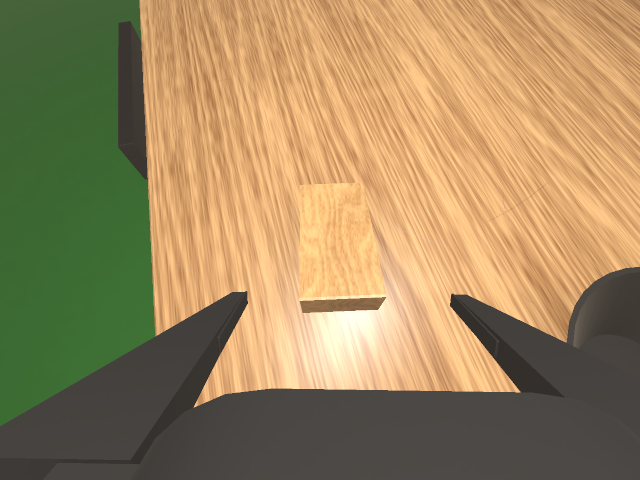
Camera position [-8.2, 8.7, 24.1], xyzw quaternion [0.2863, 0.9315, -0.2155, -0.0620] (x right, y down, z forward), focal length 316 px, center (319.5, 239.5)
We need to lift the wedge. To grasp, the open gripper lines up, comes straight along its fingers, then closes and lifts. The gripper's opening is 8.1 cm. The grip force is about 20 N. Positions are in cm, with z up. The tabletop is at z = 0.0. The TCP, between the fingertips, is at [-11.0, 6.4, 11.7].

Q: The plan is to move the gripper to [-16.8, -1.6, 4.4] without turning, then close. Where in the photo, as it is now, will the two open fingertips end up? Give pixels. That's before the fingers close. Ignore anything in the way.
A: [286, 194] and [394, 195]

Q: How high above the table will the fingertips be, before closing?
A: 4.4 cm

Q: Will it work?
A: No.

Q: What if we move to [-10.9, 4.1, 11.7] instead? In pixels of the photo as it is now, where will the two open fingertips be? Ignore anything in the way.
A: [220, 254] and [410, 256]

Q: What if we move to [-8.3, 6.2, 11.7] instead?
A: [182, 330] and [394, 333]

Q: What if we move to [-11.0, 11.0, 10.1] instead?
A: [311, 402] and [518, 406]

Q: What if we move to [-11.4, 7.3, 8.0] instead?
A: [279, 327] and [441, 329]
